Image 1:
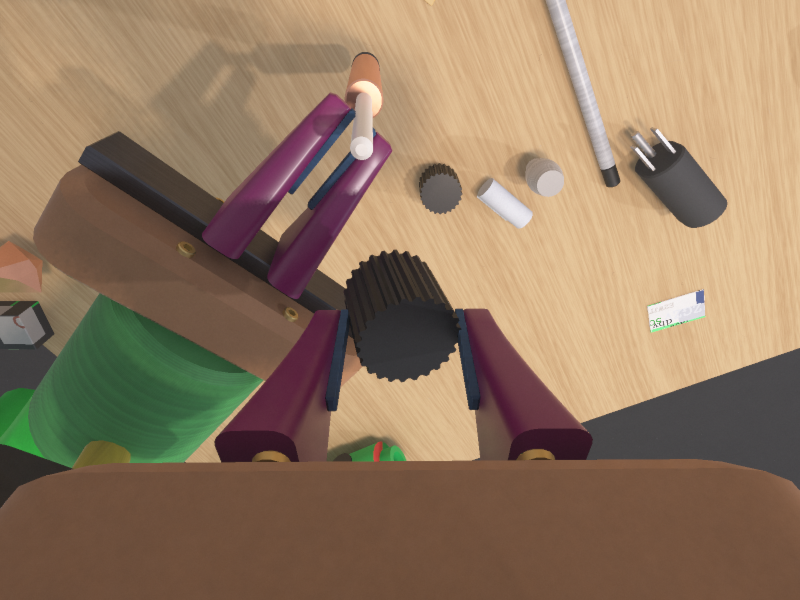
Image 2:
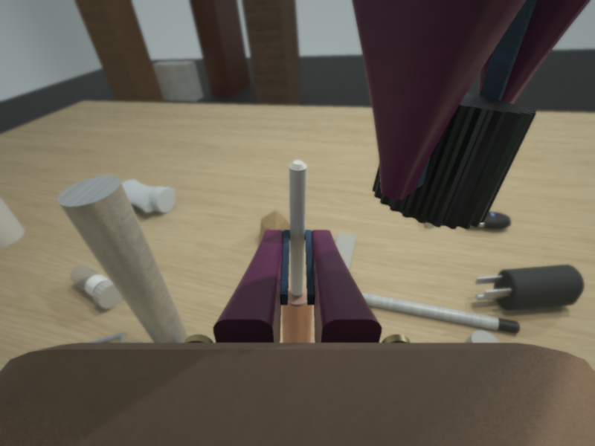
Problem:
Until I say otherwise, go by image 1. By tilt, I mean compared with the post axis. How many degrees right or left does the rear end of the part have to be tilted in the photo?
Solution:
10° left.
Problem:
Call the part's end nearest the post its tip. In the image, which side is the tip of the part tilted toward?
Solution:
Left
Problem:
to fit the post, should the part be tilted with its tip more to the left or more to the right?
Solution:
right
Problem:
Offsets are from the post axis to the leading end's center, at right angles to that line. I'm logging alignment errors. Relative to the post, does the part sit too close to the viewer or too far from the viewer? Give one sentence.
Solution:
It sits too far from the viewer.
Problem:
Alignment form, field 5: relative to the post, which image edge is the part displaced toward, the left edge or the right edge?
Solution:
Right edge
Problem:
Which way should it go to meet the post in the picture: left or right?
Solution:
Left
